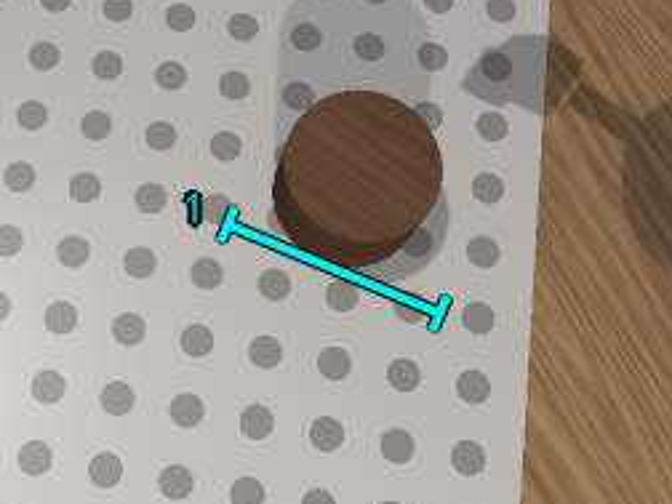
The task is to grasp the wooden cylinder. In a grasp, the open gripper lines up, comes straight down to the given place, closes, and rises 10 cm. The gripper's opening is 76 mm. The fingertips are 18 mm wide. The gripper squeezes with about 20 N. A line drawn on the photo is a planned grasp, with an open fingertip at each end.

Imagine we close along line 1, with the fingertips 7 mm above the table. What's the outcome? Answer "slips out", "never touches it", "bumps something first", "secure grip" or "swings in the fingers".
slips out
